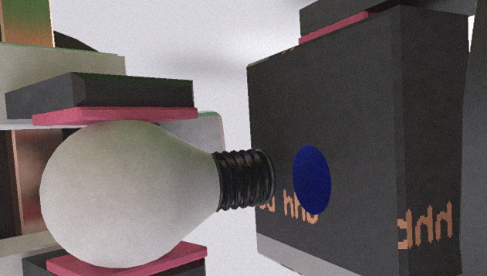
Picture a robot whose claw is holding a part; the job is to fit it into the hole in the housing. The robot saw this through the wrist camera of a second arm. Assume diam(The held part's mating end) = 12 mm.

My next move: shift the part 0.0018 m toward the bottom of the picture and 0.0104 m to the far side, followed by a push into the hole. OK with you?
Not yet. That move goes the wrong way. Shift the part 0.0018 m toward the bottom of the picture and 0.0104 m to the near side. Then slide it straight in.
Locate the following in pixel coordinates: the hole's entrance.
(310, 180)
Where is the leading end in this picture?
(263, 176)
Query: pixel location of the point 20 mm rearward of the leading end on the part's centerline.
(166, 187)
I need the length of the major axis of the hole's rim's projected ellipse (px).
70 px
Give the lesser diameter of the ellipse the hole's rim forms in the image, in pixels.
38 px
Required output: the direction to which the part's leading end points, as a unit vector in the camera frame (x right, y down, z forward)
[0.85, -0.08, 0.51]
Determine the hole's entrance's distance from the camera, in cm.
7.9 cm
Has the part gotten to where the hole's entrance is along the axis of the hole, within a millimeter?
No
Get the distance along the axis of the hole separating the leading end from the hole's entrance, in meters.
0.0048 m
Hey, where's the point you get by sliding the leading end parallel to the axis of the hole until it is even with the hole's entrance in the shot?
(283, 174)
